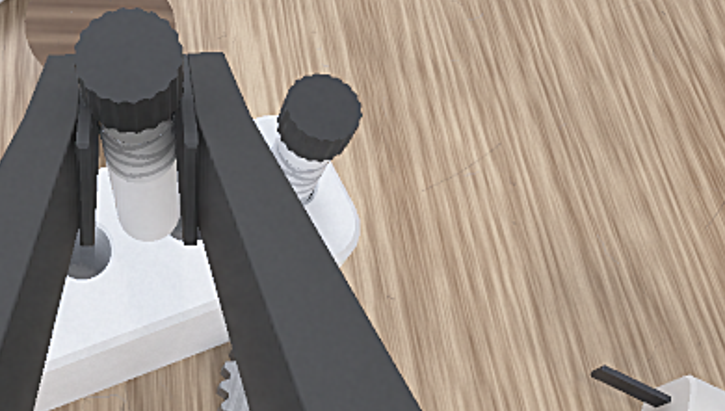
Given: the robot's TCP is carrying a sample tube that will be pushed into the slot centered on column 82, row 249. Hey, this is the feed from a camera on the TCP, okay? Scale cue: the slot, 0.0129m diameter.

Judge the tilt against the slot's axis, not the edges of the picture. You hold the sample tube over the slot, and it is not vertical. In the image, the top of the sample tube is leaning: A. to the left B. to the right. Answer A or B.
A
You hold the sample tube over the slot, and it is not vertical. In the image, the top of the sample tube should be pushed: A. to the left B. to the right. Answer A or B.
B
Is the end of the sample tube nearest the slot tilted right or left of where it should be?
right
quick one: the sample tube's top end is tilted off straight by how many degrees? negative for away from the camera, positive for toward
+3°
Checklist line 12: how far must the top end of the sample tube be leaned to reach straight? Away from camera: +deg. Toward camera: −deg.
3°
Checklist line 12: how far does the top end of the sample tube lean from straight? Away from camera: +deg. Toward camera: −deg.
-3°
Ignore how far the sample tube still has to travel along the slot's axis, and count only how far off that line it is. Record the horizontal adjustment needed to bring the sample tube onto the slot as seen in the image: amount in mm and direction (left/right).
12.7 mm left
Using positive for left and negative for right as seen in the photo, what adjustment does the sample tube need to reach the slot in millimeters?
+12.7 mm
